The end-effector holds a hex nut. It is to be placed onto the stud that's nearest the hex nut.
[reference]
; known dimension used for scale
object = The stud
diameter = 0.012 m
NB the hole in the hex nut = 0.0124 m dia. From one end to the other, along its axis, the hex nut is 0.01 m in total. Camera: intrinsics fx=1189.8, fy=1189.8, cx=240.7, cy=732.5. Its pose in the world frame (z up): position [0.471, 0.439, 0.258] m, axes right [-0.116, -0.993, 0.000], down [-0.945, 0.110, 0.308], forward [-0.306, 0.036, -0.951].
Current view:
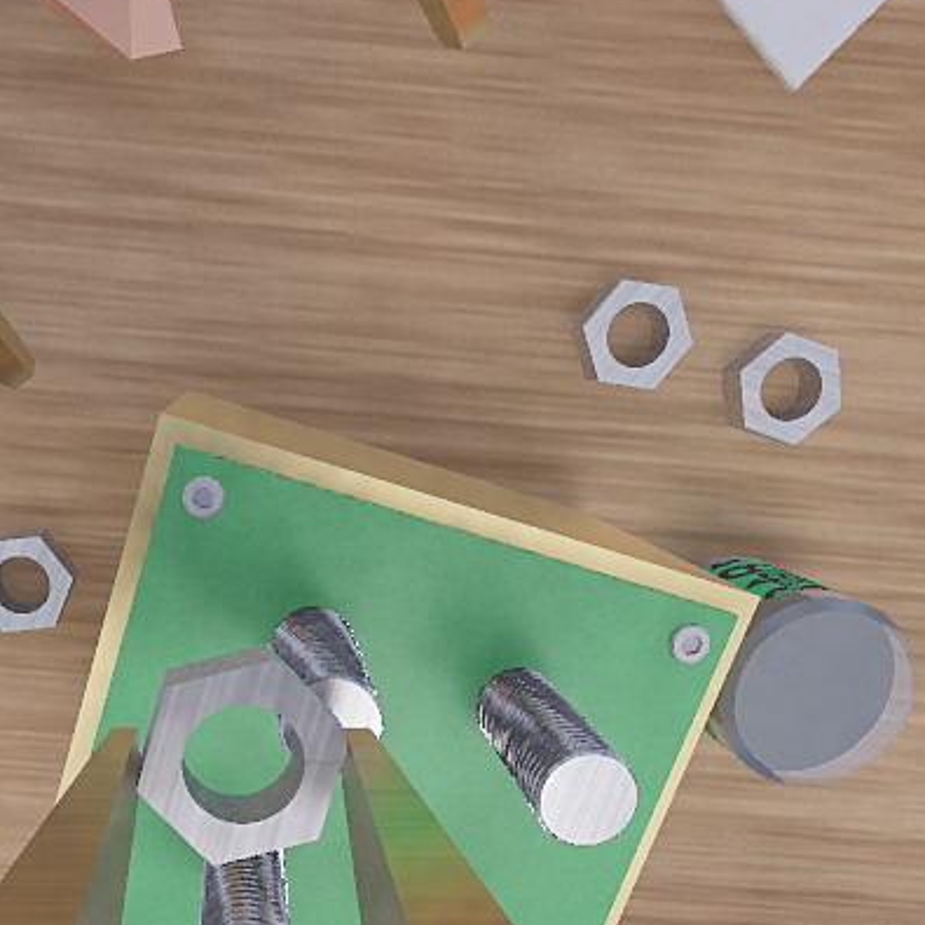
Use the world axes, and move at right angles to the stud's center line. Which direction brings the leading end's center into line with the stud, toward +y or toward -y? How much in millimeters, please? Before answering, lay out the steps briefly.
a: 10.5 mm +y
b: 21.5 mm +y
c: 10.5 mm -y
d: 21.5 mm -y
Move to the right ≈ 10.5 mm, along [0.00, -1.00, 0.00]
Move further from the camera ≈ 0.6 mm, along [-1.00, 0.00, 0.00]
y: 10.5 × -1.0 + 0.6 × 0.0 = -10.5 mm
Answer: c
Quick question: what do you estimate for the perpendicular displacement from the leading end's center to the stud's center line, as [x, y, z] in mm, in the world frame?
[-0.6, -10.5, 0.0]
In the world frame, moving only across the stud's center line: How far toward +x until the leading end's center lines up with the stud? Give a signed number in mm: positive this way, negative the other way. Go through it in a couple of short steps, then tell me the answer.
Move to the right ≈ 10.5 mm, along [0.00, -1.00, 0.00]
Move further from the camera ≈ 0.6 mm, along [-1.00, 0.00, 0.00]
x: 10.5 × 0.0 + 0.6 × -1.0 = -0.6 mm
Answer: -0.6
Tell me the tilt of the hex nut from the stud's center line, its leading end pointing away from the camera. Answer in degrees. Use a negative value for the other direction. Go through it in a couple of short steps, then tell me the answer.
Leading end at (237, 740)
10 mm back along its center line: (243, 764)
If it were straight, that would be at (237, 771)
The difference has a component of 6.6 px nearer to the camera
At about 9.38 px/mm, that's 6.6 / 9.38 = 0.7 mm
Its back end leans asin(0.7 / 10) = 4° that way, so its leading end points further from the camera
Answer: 4
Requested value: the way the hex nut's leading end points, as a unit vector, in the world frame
[-0.07, 0.07, -0.99]
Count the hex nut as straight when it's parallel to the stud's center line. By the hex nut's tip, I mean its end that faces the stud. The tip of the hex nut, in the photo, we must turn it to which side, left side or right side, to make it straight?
right
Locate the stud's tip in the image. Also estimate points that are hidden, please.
(331, 726)
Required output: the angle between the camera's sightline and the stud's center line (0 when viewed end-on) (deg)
18 deg
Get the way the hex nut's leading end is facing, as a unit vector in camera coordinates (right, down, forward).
[-0.07, -0.23, 0.97]
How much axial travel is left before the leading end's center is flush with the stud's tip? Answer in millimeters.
2.9 mm
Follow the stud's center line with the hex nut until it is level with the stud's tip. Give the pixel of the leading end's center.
(237, 732)
